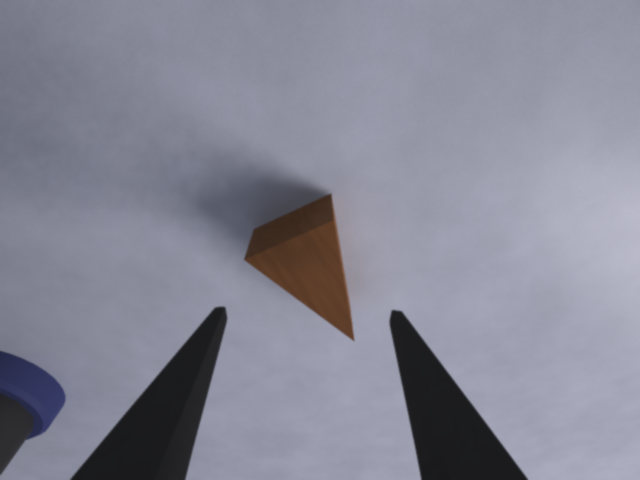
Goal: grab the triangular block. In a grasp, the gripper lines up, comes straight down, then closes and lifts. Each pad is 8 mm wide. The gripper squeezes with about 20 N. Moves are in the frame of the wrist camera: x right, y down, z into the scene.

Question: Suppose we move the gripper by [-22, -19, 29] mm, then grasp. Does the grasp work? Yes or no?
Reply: No

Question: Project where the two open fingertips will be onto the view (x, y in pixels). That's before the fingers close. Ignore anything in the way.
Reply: [199, 261] and [334, 264]

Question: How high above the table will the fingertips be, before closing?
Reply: 18 mm

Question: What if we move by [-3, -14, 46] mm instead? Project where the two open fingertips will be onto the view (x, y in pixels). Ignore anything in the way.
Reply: [245, 267] and [366, 270]

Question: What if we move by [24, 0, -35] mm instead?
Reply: [273, 338] and [495, 342]

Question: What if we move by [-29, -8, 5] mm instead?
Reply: [162, 291] and [320, 294]

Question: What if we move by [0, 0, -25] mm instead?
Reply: [204, 329] and [406, 333]
